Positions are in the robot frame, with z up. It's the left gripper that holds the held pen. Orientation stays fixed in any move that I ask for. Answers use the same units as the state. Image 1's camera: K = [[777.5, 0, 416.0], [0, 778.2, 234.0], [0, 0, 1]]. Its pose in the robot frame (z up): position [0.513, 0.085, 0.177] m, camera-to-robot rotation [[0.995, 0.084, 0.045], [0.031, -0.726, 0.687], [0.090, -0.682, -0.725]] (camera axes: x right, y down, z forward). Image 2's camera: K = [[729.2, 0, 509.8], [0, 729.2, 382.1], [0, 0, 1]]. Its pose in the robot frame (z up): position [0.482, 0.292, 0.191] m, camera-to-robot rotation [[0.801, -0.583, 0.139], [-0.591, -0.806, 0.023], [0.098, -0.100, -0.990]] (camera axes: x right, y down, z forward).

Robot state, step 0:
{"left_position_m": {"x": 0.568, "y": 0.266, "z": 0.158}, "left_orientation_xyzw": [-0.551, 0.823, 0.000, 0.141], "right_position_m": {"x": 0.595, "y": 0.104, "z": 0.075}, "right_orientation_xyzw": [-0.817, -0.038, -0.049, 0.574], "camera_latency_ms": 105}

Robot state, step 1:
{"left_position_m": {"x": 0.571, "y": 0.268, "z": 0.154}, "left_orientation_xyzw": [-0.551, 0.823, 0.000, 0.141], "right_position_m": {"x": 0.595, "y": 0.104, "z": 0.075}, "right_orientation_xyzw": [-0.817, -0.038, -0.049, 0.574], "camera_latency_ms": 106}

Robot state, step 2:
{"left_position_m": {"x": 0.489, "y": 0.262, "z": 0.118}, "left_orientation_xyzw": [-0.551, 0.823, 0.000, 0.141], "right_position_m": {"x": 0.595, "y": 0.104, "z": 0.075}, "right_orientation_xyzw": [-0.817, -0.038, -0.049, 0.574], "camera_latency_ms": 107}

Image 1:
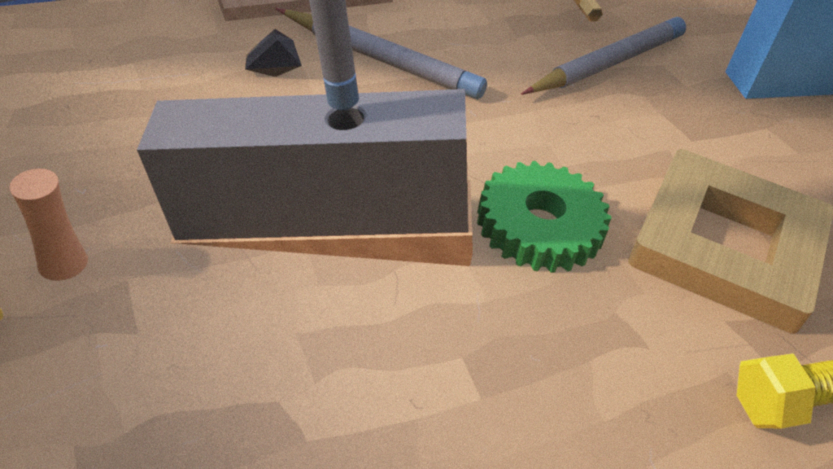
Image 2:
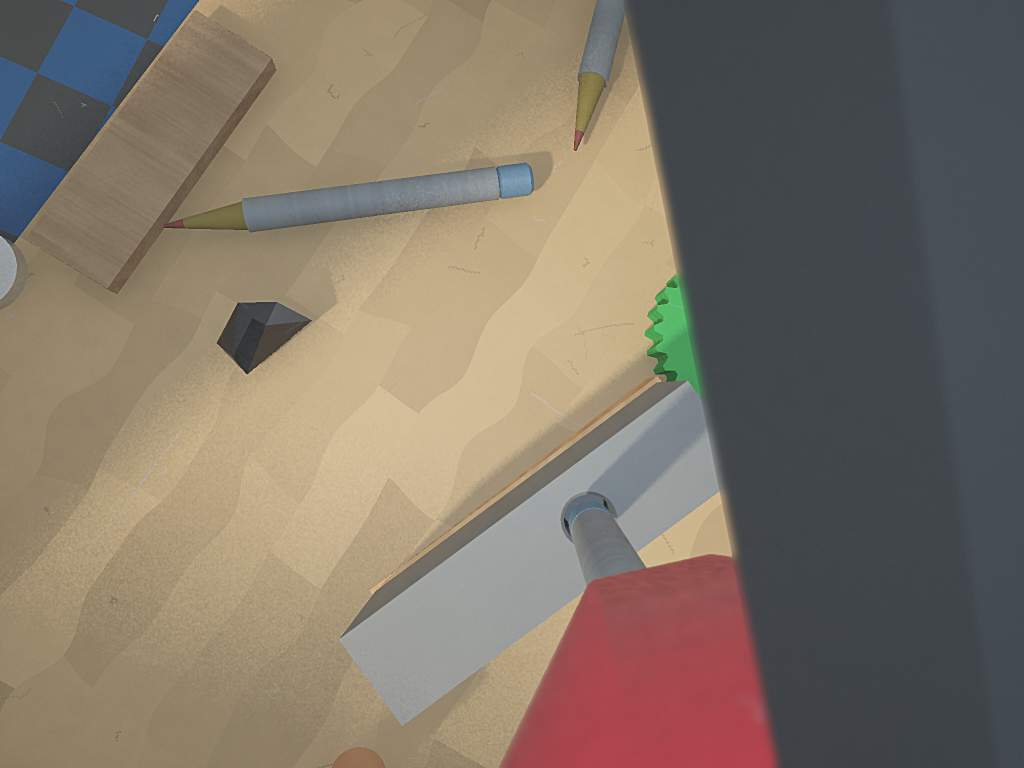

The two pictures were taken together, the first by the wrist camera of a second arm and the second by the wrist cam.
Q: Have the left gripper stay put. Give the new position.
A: {"x": 0.489, "y": 0.262, "z": 0.118}

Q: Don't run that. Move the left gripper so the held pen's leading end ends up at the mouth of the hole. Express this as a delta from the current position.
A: {"x": 0.001, "y": 0.000, "z": -0.005}
